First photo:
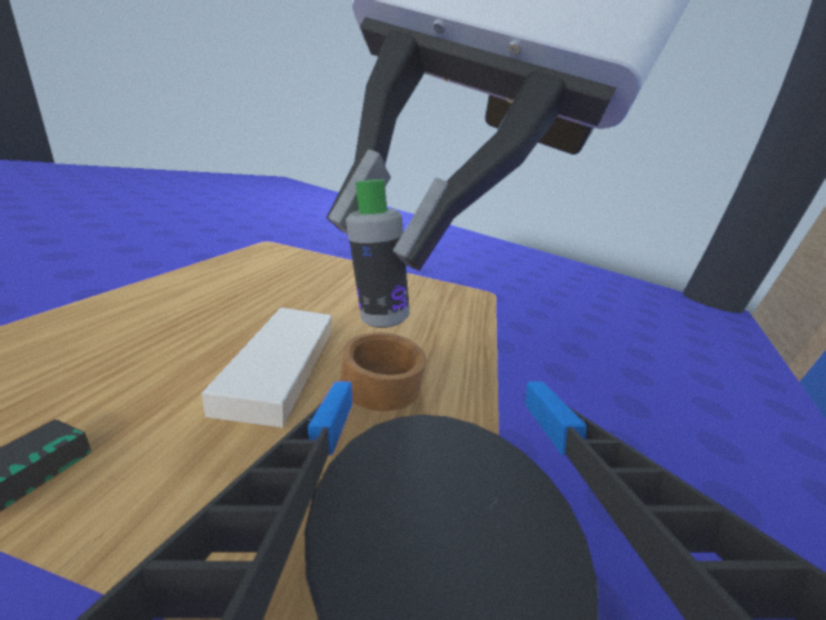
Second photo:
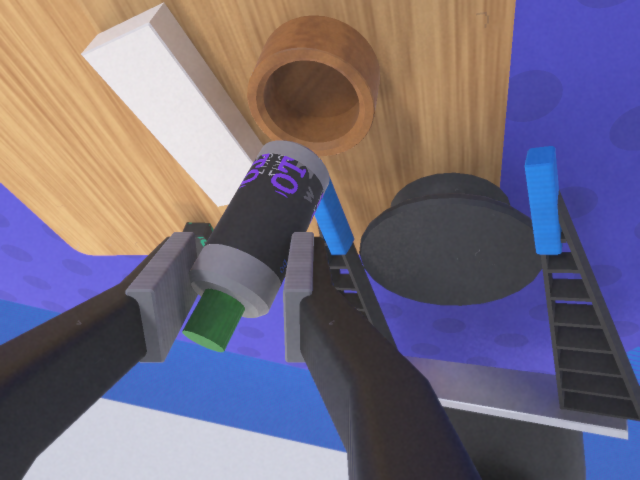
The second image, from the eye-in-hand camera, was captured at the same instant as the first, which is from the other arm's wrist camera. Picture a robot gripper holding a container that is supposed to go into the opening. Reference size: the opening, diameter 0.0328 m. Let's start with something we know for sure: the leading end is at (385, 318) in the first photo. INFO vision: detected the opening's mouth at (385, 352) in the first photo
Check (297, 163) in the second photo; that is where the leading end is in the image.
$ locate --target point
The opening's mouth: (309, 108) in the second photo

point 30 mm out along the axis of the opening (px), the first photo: (393, 300)
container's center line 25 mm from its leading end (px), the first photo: (380, 268)
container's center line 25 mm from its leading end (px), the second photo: (263, 226)
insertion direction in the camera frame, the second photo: [0.17, -0.79, 0.58]
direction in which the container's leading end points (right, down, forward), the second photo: [0.36, -0.81, 0.47]
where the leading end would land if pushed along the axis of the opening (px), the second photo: (309, 118)
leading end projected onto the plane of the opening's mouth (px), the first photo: (380, 356)

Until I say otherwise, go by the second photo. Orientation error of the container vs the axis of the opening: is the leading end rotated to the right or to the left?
right

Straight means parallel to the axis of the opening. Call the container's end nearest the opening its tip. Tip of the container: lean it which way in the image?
Left

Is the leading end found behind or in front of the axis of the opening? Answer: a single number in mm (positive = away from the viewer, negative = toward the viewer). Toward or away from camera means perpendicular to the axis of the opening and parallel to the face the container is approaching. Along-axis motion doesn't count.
4.2

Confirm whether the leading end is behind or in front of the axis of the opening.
behind

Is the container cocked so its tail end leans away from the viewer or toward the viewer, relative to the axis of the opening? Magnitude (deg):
9° away

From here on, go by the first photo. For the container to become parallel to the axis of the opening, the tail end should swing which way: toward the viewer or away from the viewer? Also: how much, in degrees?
0°
